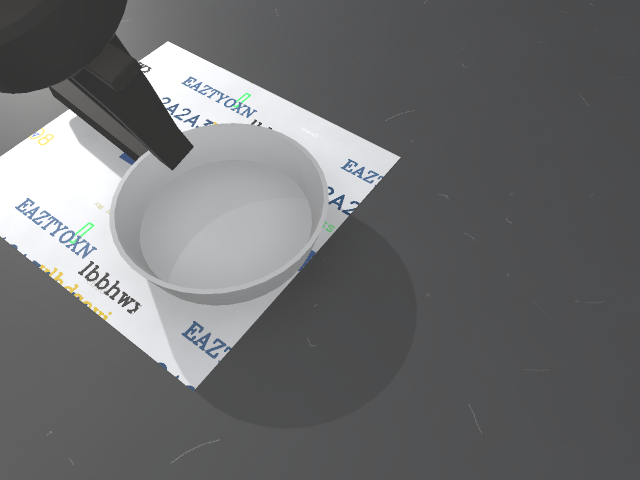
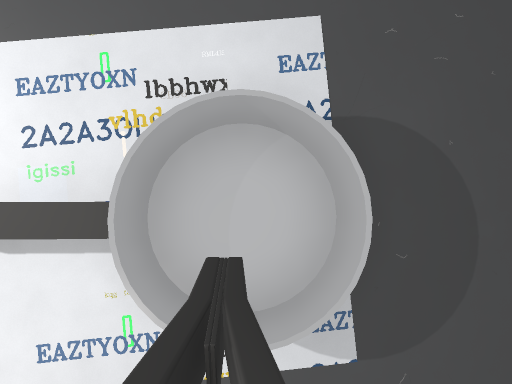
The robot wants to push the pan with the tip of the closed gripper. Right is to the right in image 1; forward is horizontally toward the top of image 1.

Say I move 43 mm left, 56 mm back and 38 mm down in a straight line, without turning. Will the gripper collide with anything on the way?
No.
